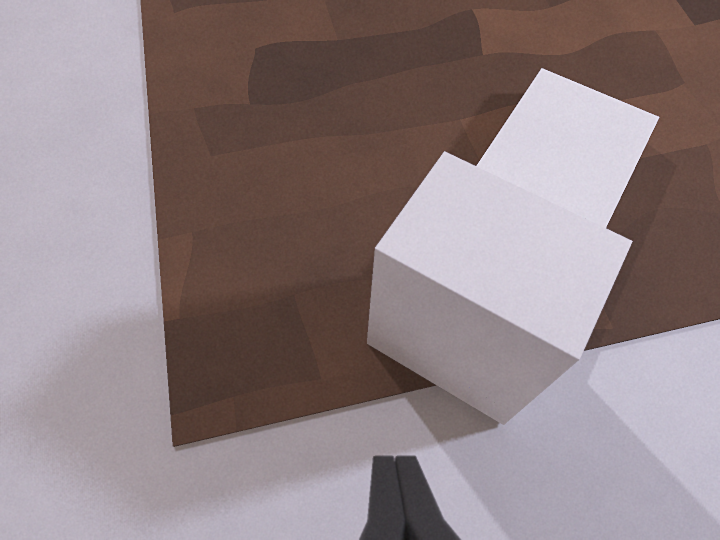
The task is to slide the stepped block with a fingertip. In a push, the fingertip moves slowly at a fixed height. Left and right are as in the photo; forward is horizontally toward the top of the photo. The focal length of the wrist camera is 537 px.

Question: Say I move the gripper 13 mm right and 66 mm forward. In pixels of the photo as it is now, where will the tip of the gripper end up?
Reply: [434, 234]

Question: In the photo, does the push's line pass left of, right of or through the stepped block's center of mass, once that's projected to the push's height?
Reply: Left of it

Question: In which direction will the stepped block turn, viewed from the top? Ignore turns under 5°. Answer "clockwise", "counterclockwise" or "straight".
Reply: clockwise

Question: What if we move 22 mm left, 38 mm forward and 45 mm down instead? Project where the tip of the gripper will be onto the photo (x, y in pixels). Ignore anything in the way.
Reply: [312, 379]

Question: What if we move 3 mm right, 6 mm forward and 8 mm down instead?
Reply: [404, 470]

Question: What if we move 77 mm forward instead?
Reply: [386, 200]
